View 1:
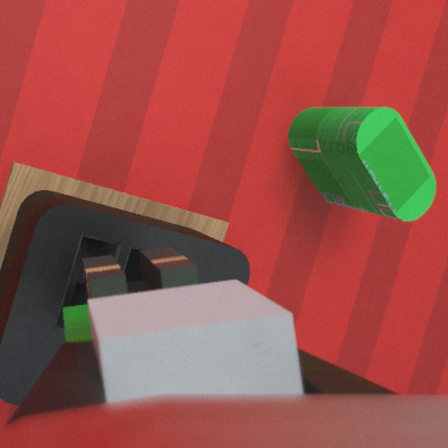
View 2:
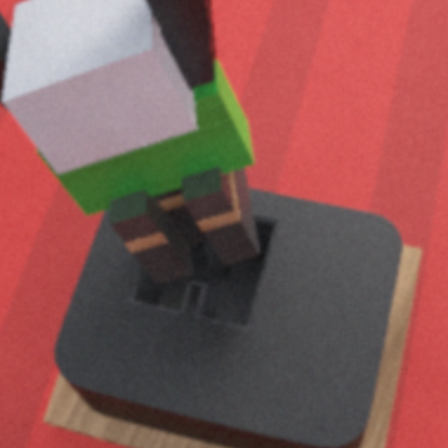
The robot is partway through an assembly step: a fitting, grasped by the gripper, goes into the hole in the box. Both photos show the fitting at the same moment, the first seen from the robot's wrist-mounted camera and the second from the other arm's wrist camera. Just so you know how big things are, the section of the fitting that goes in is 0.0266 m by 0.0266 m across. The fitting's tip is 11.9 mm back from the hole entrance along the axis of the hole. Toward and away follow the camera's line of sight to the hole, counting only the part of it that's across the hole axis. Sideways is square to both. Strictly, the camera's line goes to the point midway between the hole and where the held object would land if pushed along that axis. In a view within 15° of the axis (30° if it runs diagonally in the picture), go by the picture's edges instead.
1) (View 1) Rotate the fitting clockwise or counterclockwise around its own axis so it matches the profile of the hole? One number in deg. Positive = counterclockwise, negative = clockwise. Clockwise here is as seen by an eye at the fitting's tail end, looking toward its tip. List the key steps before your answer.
Across its tip, its midline runs from [89, 301] to [172, 290]
Matched to the hole, that would run from [90, 284] to [170, 307]
So it's rolled about 24° counterclockwise
So: -24
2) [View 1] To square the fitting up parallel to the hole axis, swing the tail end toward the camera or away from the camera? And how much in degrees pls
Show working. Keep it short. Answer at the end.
If it were straight, the fitting would be seen about 32° from end-on
It's seen about 17° from end-on
Its tail end leans 32 - 17 = 15° toward the camera, so its tip points away from the camera
So: 15 degrees away
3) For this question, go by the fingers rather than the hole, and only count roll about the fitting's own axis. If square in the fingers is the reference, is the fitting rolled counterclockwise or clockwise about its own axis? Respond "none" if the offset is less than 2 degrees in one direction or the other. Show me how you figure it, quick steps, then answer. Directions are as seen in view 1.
Across its tip, its midline runs from [89, 301] to [172, 290]
Square in the fingers, that would run from [89, 295] to [172, 296]
So it's rolled about 8° counterclockwise
So: Counterclockwise
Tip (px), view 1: [130, 295]
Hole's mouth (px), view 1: [112, 291]
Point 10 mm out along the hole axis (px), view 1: [125, 303]
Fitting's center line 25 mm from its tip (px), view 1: [147, 322]
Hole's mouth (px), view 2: [204, 260]
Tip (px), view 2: [204, 228]
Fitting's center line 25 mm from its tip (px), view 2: [166, 169]
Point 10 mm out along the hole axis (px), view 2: [200, 243]
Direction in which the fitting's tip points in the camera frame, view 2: [0.23, 0.60, 0.77]
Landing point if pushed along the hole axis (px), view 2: [208, 249]
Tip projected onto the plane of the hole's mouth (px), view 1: [115, 282]
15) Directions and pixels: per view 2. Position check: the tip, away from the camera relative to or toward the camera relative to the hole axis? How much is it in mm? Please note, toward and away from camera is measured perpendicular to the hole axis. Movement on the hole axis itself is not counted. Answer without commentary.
2.9 mm away
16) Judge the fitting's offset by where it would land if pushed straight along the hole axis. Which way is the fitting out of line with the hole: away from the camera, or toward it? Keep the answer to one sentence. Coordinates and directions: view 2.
It is out of line away from the camera.
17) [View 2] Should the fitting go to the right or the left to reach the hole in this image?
The left
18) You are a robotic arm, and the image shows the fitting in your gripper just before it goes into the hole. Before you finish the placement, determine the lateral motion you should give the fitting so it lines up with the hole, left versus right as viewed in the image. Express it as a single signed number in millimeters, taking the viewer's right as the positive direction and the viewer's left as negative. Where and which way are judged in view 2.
-1.6 mm
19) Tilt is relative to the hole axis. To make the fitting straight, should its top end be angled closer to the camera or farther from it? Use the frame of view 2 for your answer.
It should be angled closer to the camera.
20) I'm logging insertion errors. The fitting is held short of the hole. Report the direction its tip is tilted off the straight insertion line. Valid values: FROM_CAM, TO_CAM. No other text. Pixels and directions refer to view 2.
TO_CAM
